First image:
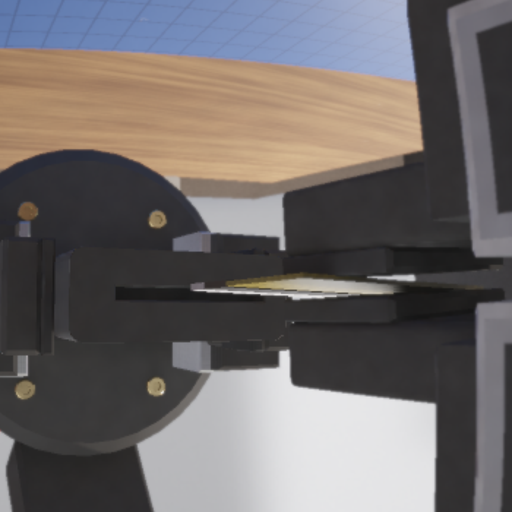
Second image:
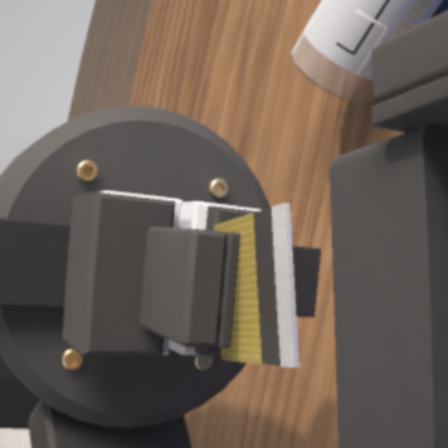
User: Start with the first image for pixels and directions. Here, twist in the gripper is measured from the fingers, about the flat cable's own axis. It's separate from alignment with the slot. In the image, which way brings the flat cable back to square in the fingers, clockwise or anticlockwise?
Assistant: anticlockwise
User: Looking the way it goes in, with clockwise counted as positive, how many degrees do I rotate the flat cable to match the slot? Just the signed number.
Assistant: -2
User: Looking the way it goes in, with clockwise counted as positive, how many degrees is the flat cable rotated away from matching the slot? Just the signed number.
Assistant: +2
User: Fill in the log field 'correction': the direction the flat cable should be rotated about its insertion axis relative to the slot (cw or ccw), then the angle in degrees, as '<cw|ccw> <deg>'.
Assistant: ccw 2
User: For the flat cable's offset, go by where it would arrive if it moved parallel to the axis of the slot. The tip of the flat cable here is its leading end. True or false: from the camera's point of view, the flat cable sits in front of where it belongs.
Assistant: False
